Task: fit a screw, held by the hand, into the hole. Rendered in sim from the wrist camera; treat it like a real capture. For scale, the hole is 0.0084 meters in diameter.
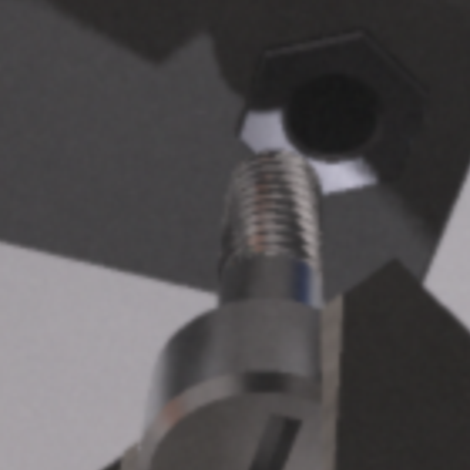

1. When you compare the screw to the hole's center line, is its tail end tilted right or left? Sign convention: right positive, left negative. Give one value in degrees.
0
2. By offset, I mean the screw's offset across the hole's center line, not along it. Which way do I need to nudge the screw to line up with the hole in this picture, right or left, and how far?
Right, 5.0 mm
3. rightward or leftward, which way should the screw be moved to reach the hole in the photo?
rightward
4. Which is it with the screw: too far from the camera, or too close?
Too far from the camera, 1.1 mm.
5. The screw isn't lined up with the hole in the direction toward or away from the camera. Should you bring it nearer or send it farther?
Nearer
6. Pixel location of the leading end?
[275, 186]
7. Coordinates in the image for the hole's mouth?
[333, 119]
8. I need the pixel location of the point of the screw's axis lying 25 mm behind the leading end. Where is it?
[264, 424]
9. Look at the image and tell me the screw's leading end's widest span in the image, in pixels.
91 px
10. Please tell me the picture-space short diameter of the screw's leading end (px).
77 px
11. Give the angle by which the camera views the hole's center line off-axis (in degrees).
32°
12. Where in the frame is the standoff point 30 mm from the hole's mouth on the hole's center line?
[341, 362]
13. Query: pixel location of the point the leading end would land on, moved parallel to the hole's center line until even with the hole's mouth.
[277, 129]
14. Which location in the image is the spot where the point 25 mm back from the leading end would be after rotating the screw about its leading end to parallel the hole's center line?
[263, 422]
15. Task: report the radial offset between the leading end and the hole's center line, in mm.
5.2 mm
